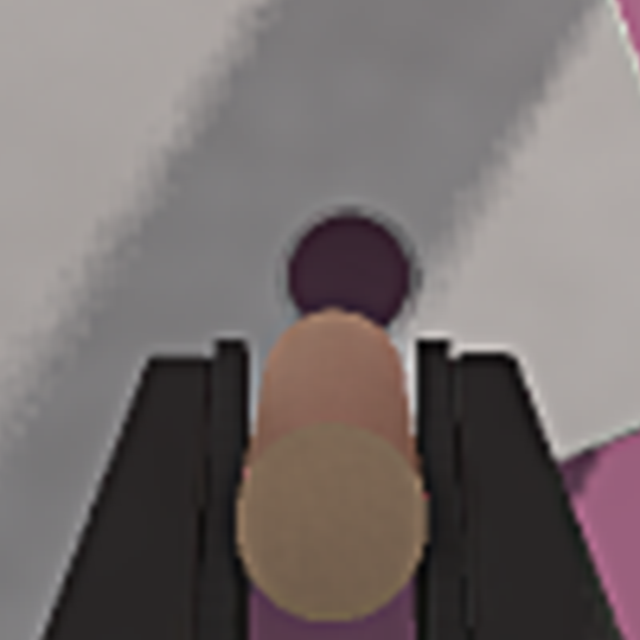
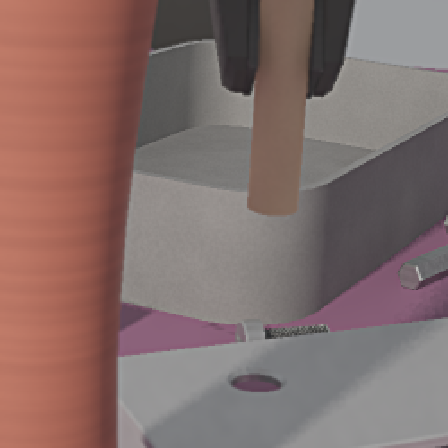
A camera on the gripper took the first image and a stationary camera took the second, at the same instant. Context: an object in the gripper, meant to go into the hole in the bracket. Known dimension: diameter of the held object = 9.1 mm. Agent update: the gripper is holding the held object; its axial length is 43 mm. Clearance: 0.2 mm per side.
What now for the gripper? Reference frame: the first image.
Shift the object 1.1 mm right and 1.8 mm up in the image. Then push it straight in.
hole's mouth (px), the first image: (348, 279)
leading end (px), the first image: (334, 385)
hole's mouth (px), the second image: (256, 380)
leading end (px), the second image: (272, 207)
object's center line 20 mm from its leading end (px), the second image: (280, 99)
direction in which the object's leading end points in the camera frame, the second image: [-0.09, 0.94, 0.32]
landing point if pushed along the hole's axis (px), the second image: (261, 376)
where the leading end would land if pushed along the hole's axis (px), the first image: (334, 303)

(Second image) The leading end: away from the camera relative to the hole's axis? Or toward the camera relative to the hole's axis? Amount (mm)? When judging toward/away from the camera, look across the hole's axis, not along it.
away, 1.8 mm

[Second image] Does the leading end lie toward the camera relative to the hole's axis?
no
